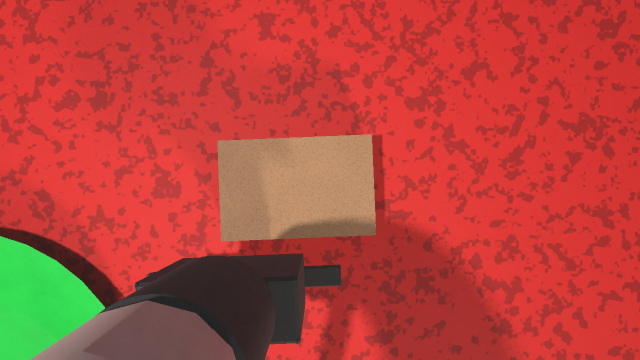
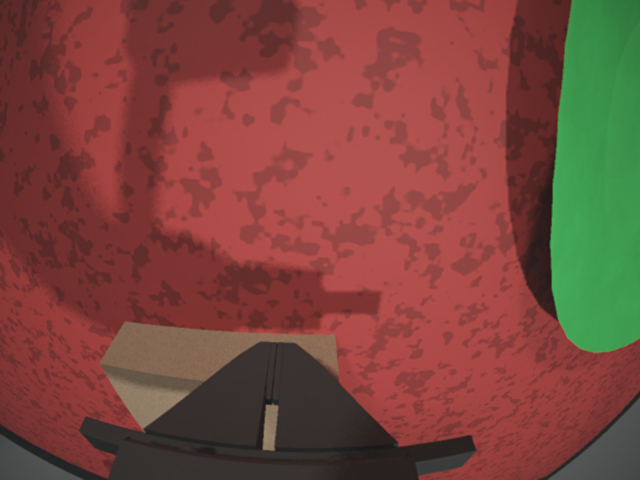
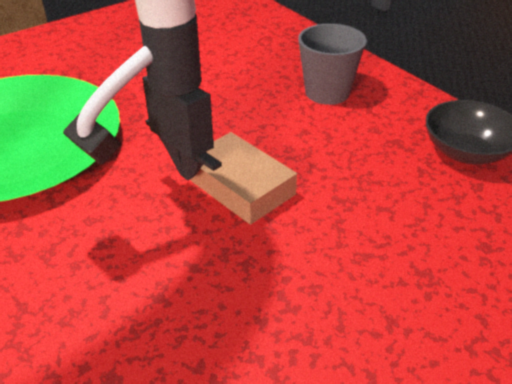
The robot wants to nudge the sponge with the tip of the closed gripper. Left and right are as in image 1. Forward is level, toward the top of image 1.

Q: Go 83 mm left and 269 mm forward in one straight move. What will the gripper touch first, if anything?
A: The sponge
